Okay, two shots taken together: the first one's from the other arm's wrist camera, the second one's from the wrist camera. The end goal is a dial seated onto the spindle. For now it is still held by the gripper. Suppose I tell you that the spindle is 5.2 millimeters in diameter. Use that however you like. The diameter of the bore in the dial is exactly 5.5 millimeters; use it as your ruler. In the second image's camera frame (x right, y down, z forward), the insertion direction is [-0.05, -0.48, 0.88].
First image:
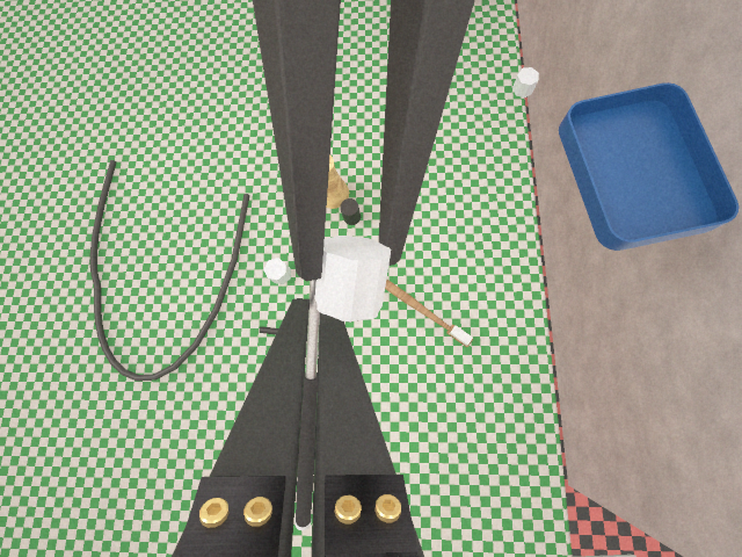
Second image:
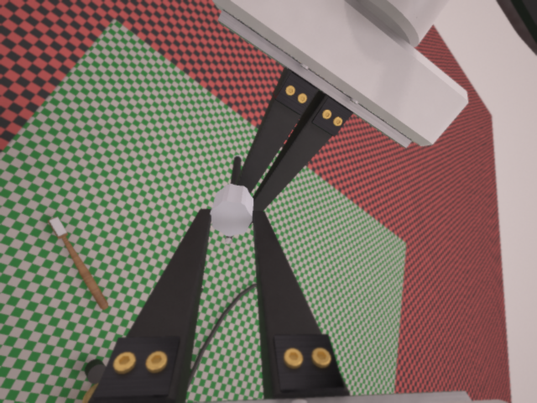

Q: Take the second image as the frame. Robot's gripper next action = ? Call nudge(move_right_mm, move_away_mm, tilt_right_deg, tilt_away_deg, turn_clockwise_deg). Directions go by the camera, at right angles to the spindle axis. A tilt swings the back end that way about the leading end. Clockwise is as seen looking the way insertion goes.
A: nudge(-0.9, 32.8, 2, -1, 0)
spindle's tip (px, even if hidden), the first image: (316, 270)
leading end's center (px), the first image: (348, 305)
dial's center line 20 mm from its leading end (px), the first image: (354, 252)
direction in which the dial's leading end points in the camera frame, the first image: [-0.13, 0.91, 0.39]
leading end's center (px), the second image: (234, 200)
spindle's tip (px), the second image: (228, 241)
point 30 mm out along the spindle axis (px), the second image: (225, 270)
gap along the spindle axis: 1.3 mm
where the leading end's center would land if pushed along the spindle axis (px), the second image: (234, 199)
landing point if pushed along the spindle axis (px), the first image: (347, 308)
